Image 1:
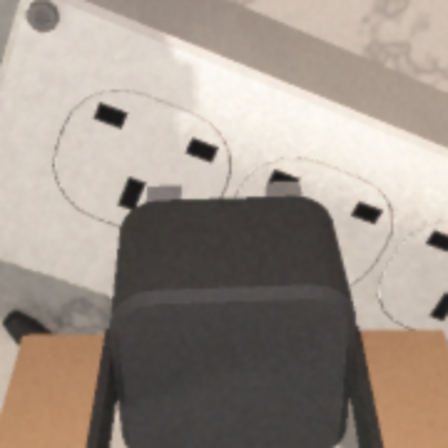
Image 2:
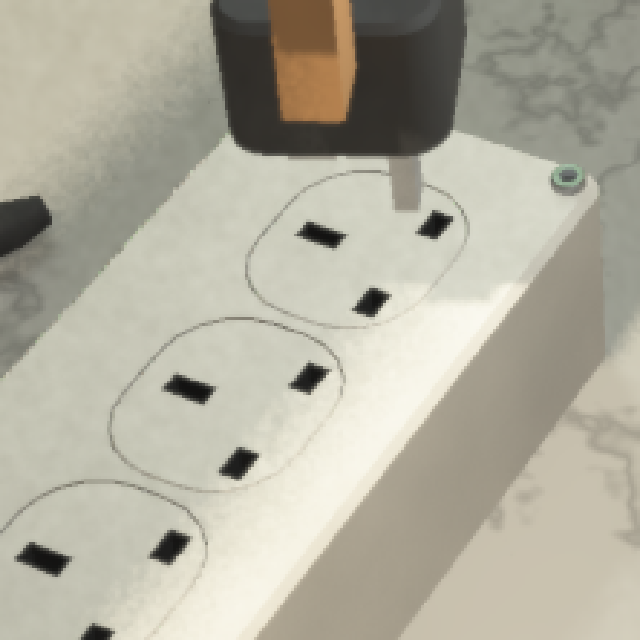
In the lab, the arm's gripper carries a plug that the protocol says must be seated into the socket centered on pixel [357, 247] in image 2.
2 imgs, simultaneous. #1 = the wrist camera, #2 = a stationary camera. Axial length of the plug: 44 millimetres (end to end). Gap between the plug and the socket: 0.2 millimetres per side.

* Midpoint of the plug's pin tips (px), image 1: (224, 234)
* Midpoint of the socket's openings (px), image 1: (142, 167)
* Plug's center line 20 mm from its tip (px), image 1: (228, 296)
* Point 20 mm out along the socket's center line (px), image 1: (135, 212)
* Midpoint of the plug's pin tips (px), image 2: (359, 153)
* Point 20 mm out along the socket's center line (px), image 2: (349, 162)
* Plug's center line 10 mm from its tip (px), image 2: (353, 109)
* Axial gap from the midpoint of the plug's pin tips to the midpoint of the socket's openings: 39 mm
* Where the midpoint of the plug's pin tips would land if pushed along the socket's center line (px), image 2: (375, 323)
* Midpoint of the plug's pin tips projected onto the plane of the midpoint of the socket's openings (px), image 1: (224, 144)

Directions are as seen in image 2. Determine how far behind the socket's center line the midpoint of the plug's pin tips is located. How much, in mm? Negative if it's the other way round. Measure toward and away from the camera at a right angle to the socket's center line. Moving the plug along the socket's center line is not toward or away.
-20

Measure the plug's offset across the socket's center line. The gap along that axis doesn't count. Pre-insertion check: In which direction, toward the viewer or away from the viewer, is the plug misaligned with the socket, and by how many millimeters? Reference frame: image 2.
Toward the viewer, 20 mm

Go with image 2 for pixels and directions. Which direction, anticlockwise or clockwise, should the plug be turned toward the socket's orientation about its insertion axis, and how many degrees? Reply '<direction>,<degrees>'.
clockwise,24

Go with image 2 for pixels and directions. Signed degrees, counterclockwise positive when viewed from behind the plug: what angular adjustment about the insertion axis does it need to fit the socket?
-24

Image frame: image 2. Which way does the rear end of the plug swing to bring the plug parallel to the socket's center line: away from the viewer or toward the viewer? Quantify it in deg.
2 degrees away
